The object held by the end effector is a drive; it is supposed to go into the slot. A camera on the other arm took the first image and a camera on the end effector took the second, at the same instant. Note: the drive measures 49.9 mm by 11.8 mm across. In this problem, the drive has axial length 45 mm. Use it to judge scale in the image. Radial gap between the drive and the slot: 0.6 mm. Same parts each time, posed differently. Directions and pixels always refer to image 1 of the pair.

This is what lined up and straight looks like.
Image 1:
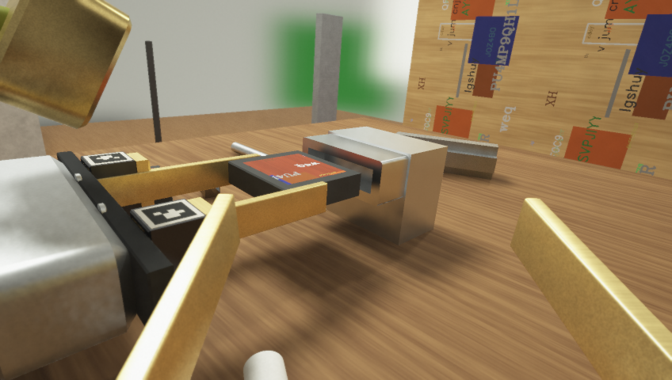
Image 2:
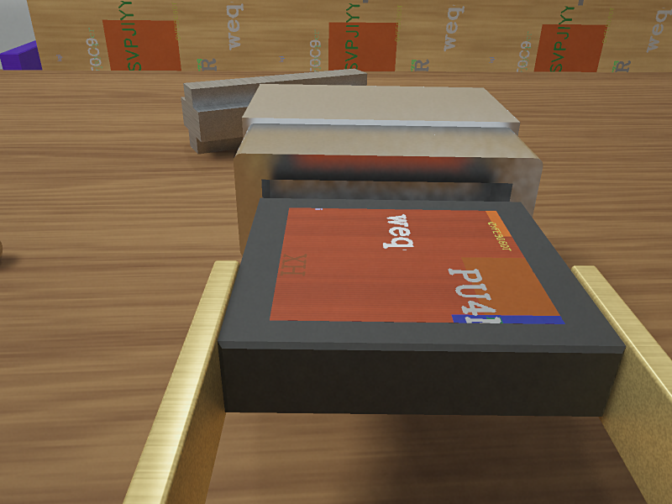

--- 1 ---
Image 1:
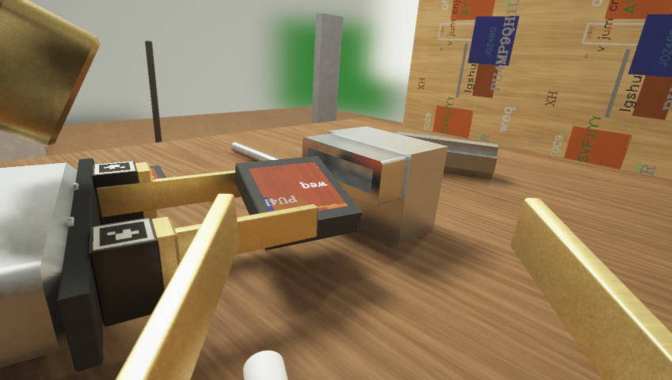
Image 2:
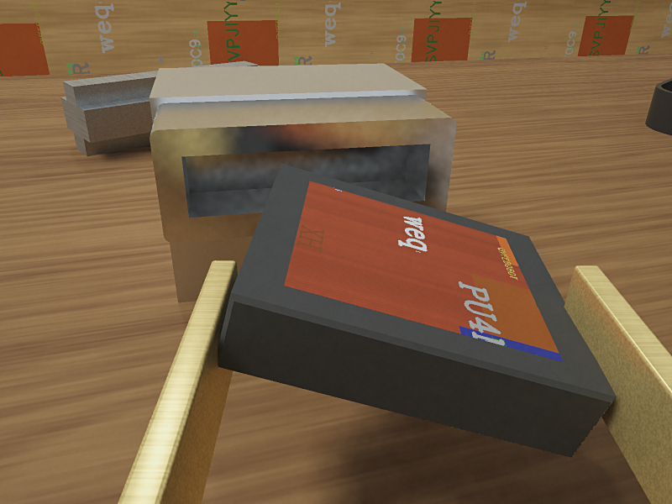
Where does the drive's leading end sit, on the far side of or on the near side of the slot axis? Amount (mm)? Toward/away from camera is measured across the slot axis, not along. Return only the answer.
Near side, 11.0 mm

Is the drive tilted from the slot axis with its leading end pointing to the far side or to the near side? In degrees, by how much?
Near side, 14 degrees

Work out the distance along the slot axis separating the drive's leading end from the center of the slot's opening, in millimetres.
13.7 mm
